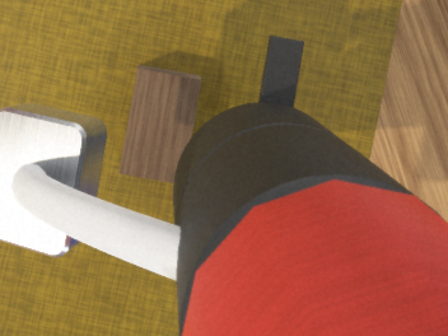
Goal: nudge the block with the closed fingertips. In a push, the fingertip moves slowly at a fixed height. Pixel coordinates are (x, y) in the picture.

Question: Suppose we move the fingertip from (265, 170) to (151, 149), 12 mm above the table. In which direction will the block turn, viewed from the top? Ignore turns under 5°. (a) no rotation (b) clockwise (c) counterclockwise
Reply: b
